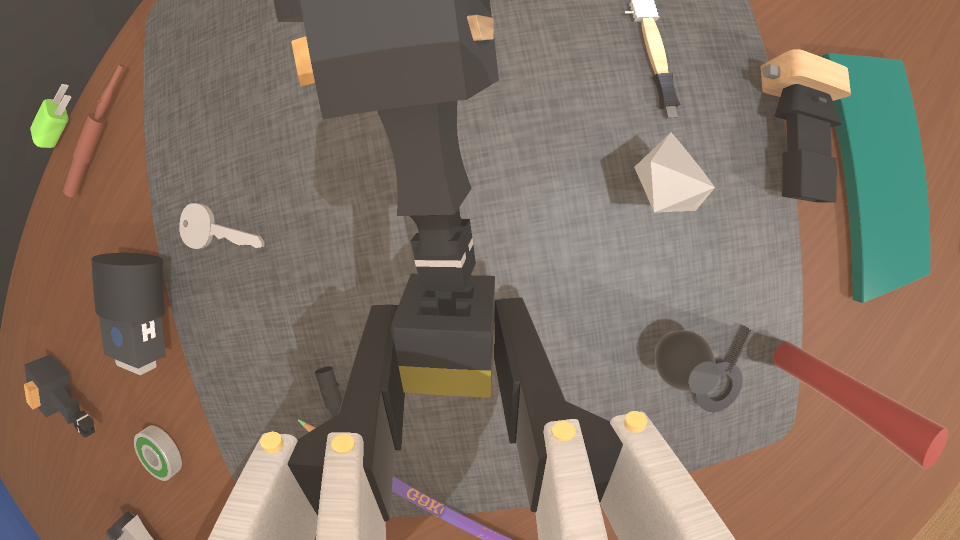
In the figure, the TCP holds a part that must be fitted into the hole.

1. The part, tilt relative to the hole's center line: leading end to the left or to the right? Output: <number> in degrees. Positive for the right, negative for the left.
6

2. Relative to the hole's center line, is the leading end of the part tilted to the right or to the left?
Right

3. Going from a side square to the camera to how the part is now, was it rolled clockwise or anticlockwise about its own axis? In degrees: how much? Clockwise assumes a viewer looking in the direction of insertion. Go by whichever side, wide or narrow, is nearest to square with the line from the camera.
Clockwise, 22 degrees

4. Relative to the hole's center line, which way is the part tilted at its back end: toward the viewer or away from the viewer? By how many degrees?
Away, 1 degree

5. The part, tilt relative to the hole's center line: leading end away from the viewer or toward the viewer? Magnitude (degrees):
Toward, 1 degree

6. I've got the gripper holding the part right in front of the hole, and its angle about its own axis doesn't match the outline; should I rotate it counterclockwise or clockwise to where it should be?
Rotate it 9° counterclockwise.

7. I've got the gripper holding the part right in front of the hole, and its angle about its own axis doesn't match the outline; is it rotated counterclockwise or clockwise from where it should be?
It's rotated 9° clockwise from where it should be.

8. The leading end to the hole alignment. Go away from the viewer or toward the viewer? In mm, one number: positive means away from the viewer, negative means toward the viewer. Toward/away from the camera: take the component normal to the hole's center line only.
-4.2

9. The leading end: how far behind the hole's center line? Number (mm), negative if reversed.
4.2
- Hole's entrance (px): (446, 299)
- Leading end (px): (450, 280)
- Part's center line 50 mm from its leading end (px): (418, 93)
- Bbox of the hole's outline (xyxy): [417, 284, 474, 316]
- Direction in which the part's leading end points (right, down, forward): [0.11, 0.85, 0.52]
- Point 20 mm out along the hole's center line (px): (441, 232)
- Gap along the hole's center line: 3.3 mm
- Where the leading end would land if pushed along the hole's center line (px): (450, 290)
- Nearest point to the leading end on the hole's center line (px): (445, 289)
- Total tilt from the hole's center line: 6 degrees
